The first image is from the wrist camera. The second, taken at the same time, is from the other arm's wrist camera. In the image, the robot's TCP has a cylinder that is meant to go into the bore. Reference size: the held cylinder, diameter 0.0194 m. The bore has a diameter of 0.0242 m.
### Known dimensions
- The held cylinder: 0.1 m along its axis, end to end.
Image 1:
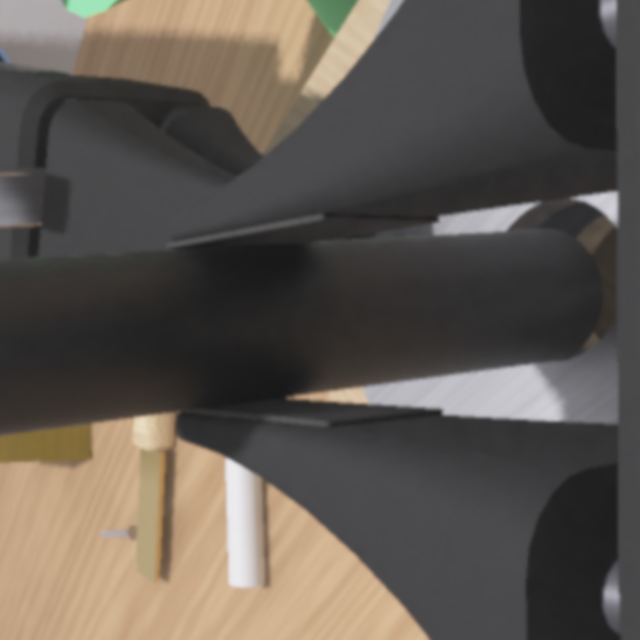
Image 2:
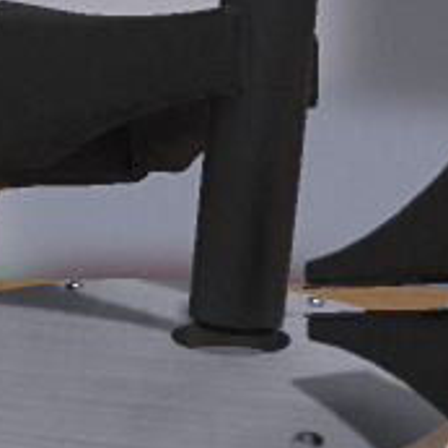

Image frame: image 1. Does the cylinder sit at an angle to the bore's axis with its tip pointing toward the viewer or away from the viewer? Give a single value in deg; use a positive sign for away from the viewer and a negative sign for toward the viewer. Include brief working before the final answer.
If it were straight, the cylinder would be seen about 41° from end-on
It's seen about 39° from end-on
Its tail end leans 41 - 39 = 2° toward the viewer, so its tip points away from the viewer
=> 2
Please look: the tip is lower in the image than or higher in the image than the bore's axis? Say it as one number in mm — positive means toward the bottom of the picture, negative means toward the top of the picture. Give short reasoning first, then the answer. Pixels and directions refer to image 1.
Tip at (551, 295), bore at (551, 280)
Gap along the axis ≈ 1.1 mm
Pushed straight in, it lands at (557, 295)
Its miss has a component of 14.3 px toward the bottom of the picture
Scale that way ≈ 6.86 px/mm
Offset = 14.3 / 6.86 = 2.1 mm
=> 2.1
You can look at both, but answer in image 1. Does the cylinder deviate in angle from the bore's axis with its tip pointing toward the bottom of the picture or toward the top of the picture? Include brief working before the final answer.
Tip at (551, 295)
50 mm back along its center line: (265, 322)
If it were straight, that would be at (261, 282)
The difference has a component of 39.5 px toward the bottom of the picture
At about 8.0 px/mm, that's 39.5 / 8.0 = 4.9 mm
Its tail end leans asin(4.9 / 50) = 6° that way, so its tip points toward the top of the picture
=> up
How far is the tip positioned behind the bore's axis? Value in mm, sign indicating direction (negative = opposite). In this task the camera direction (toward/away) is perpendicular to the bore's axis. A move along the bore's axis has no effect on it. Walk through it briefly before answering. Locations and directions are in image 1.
Image 1: tip at (551, 295), bore at (551, 280)
Image 2: tip at (234, 328), bore at (231, 336)
Let g be the gap along the axis, d the offset away from image 1's camera, and s the offset downward in image 1
s ≈ 2.1 mm
In image 1 it looks -0.2 mm out along the axis: 0.65 g + 0.76 d - 0.01 s = -0.2
In image 2 it looks 1.8 mm out along the axis: 0.96 g - 0.21 d + 0.19 s = 1.8
Solving: g = 1.2 mm, d = -1.2 mm
=> -1.2
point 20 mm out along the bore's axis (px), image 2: (235, 236)
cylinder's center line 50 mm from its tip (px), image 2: (260, 78)
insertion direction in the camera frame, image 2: [-0.04, 0.95, 0.30]
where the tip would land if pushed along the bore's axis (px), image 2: (234, 333)
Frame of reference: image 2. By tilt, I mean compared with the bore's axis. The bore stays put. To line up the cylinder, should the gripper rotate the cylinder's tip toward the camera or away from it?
Rotate the tip 5° away from the camera.
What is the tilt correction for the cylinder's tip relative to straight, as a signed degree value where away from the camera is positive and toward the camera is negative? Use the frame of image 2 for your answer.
+5°
